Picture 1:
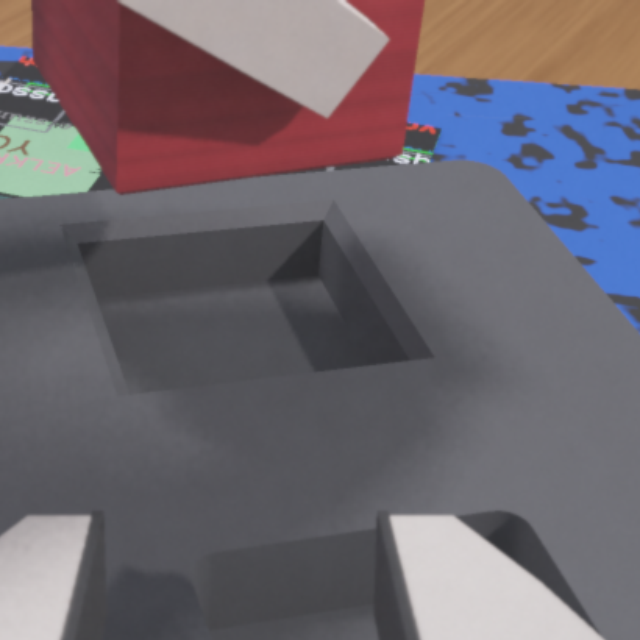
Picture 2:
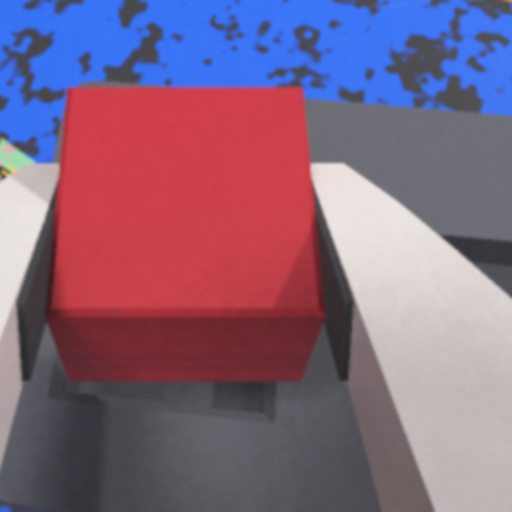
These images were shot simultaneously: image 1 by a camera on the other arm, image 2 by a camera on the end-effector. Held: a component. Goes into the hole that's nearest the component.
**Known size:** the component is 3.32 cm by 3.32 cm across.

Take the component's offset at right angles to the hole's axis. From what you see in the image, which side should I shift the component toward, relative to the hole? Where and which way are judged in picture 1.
The right
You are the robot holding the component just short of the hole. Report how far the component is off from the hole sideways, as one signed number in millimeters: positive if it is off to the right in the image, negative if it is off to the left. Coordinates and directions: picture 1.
-4.5 mm
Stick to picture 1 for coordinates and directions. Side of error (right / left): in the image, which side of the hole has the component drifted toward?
Left
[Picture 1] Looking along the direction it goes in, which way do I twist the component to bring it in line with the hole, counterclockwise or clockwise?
Twist it 6° clockwise.
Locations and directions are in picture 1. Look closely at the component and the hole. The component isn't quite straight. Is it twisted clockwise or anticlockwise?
anticlockwise
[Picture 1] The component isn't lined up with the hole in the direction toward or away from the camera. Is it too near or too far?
Too near
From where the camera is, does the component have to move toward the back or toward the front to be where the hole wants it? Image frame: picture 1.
back
